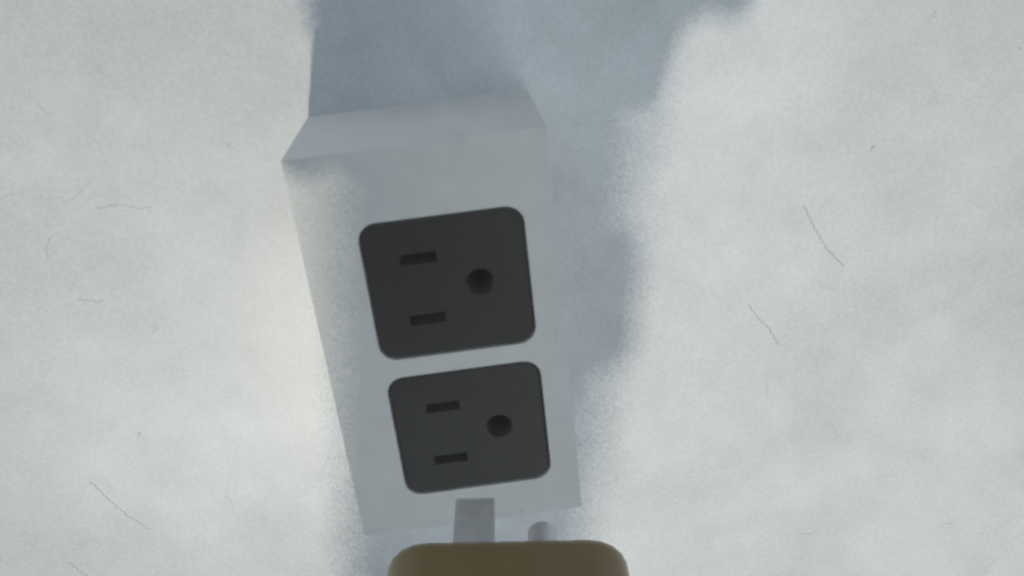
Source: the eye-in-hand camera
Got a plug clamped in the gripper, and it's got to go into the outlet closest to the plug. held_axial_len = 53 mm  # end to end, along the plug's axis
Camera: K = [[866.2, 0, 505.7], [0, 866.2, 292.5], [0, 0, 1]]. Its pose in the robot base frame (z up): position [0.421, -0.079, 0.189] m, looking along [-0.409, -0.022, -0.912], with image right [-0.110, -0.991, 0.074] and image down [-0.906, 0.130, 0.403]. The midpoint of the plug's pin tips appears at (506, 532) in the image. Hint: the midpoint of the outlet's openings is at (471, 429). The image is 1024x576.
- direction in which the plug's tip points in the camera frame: [-0.01, -0.37, 0.93]
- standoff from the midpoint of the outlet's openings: 36 mm
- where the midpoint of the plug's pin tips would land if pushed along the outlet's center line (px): (493, 416)
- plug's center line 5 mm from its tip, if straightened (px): (509, 552)
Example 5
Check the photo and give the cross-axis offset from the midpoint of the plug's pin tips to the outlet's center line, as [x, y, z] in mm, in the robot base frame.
[-2.4, 5.0, 0.0]
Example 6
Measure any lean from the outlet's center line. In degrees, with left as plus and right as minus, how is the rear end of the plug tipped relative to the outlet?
+3°
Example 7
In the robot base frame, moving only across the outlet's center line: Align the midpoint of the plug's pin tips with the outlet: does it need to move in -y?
no
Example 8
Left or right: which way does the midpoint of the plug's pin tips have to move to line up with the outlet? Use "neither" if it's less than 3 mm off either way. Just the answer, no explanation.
left
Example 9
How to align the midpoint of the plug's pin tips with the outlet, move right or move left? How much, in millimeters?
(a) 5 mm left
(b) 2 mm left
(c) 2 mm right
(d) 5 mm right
a
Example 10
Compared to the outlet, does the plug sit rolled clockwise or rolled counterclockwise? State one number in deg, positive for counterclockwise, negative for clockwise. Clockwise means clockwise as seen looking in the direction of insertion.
-5
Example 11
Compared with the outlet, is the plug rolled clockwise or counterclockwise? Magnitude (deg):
clockwise, 5°
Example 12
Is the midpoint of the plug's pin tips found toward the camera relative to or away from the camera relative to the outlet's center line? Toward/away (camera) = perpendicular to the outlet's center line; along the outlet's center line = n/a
toward
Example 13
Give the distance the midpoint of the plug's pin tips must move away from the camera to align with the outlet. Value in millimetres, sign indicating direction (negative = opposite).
3
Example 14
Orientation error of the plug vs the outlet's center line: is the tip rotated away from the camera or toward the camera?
away
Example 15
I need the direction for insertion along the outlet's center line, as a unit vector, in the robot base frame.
[0.00, 0.00, -1.00]
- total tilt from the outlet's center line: 4°
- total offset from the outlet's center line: 6 mm
